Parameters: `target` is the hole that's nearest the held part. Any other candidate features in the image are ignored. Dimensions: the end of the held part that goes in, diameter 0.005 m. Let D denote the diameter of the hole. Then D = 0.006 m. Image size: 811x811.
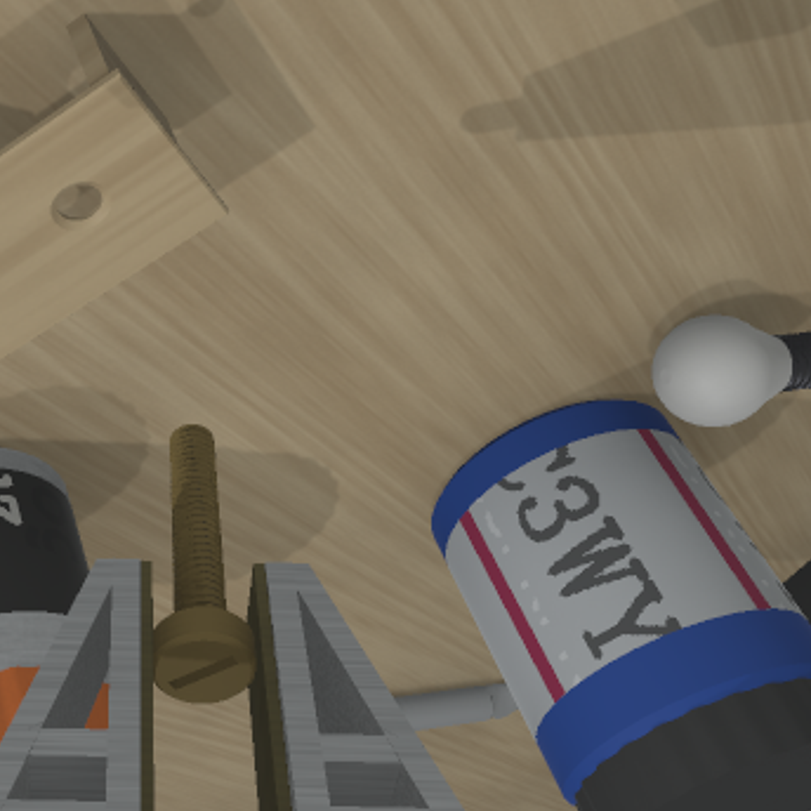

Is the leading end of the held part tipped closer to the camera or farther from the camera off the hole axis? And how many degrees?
16 deg farther
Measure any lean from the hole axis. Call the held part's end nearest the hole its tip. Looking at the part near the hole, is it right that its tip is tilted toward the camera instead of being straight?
No
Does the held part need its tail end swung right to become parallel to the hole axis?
yes
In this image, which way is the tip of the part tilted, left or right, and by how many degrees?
Right, 11 degrees
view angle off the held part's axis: 39 deg
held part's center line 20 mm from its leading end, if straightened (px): (248, 593)
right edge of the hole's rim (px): (102, 198)
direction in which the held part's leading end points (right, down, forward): [0.01, -0.61, 0.79]
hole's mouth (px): (81, 206)
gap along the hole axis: 41 mm
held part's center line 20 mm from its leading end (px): (198, 571)
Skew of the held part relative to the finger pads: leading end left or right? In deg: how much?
0 deg
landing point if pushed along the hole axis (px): (104, 202)
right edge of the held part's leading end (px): (213, 435)
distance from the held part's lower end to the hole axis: 3 mm
